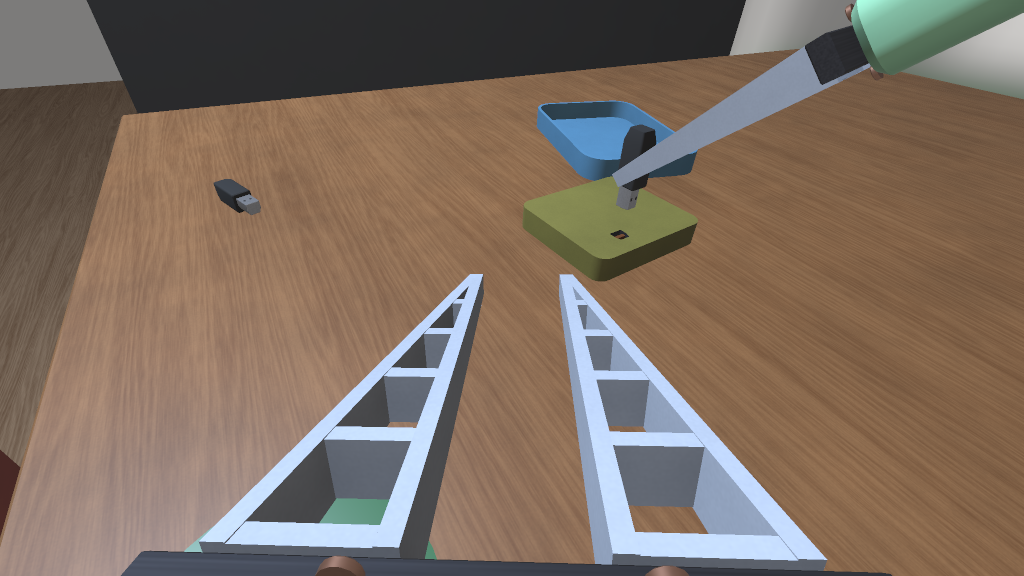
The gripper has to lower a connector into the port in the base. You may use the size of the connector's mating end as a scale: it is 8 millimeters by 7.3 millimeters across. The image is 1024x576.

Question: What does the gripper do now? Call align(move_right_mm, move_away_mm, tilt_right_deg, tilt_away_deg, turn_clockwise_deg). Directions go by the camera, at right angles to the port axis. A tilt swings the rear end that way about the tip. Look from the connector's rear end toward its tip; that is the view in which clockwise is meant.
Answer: align(0.1, 0.0, 0, 0, 0)
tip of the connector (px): (626, 206)
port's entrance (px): (620, 234)
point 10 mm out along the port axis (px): (623, 218)
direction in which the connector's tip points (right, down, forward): [-0.04, 0.79, 0.61]
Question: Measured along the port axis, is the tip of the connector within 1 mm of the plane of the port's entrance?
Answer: no
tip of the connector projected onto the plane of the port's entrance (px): (620, 234)
